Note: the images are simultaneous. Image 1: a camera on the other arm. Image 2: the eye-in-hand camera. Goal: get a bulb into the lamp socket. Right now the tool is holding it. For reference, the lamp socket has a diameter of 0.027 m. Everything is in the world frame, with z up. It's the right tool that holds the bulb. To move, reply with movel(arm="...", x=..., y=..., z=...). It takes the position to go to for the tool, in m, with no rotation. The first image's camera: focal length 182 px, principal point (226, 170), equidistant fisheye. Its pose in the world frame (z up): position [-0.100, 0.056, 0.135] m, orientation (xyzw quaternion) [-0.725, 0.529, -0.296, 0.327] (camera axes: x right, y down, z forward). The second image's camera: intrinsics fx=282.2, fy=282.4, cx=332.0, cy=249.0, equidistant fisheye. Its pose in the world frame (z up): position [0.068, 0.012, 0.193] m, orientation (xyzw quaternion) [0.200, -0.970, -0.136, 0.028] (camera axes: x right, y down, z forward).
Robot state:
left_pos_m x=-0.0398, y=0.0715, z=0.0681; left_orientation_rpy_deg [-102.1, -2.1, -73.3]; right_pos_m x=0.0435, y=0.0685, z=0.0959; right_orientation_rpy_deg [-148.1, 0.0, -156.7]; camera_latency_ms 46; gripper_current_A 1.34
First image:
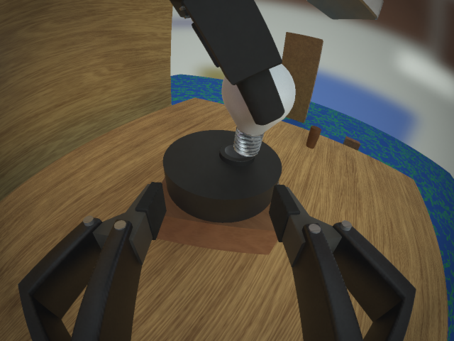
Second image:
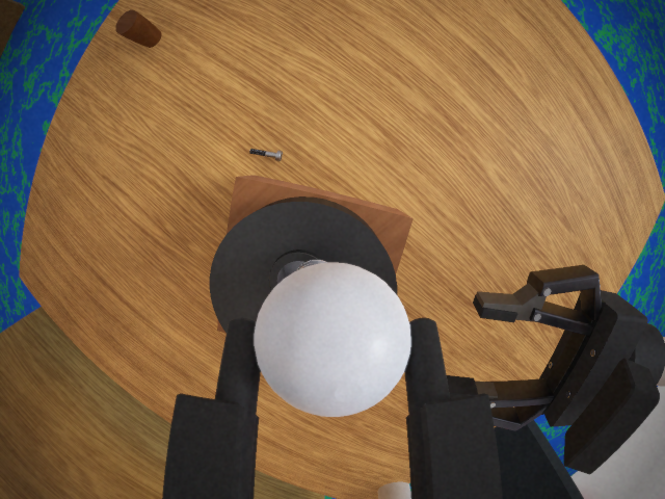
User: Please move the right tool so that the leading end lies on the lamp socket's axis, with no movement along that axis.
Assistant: movel(arm="right", x=0.0511, y=0.0776, z=0.0959)

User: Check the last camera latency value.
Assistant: 46 ms
